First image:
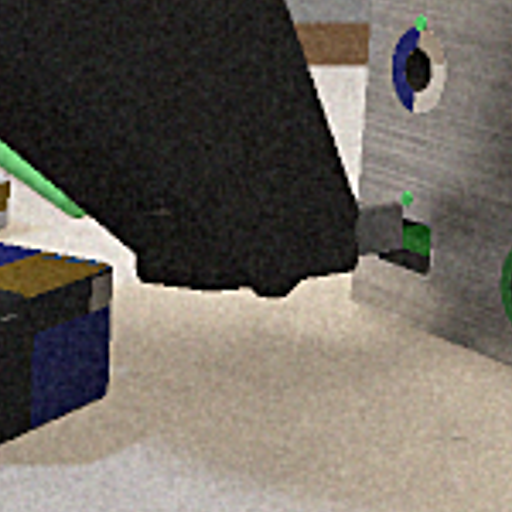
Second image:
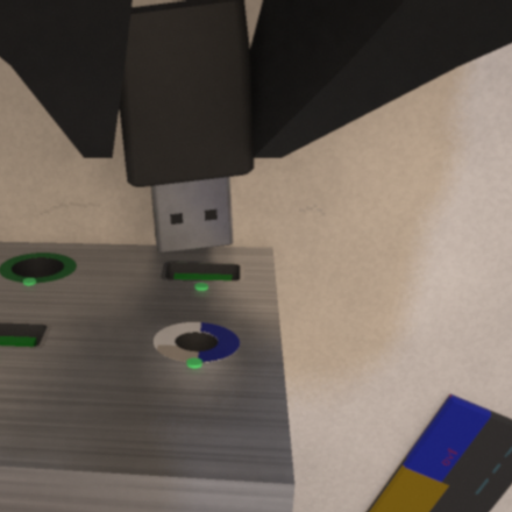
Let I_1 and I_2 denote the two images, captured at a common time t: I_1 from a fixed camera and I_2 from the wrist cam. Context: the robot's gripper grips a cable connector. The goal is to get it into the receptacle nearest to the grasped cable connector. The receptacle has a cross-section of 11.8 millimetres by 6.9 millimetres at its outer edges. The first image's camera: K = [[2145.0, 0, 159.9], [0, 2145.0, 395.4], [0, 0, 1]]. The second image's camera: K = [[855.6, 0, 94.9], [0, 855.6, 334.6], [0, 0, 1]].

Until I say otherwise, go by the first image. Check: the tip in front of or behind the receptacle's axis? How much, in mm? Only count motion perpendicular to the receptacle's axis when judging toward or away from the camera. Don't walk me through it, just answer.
2 mm in front
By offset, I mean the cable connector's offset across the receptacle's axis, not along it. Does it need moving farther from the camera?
Yes.
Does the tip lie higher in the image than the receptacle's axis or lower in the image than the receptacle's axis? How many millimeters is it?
3 mm higher
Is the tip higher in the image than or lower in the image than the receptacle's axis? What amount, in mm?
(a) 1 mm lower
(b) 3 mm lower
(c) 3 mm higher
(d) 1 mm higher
c
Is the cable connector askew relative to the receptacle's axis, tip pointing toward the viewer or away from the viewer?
away
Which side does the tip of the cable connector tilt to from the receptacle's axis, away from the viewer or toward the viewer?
away
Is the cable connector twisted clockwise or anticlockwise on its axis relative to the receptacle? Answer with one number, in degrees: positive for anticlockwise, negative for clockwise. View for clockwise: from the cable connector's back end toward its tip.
9
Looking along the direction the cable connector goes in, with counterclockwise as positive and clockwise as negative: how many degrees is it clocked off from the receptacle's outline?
9°
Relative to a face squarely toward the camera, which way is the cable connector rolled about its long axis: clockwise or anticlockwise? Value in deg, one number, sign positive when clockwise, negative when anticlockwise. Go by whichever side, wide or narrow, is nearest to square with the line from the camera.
9
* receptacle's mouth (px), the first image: (404, 243)
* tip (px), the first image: (375, 223)
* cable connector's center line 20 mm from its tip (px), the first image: (261, 239)
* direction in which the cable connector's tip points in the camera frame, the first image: [0.80, -0.15, 0.58]
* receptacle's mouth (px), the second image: (203, 271)
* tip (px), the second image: (193, 242)
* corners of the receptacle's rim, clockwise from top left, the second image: (167, 262), (240, 264), (240, 281), (164, 279)
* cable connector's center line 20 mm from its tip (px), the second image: (184, 110)
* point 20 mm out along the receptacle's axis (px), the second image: (206, 147)
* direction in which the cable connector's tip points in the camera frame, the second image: [0.12, 0.89, 0.44]
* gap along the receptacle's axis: 6 mm
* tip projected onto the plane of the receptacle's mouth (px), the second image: (193, 280)
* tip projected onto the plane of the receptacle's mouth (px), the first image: (412, 219)
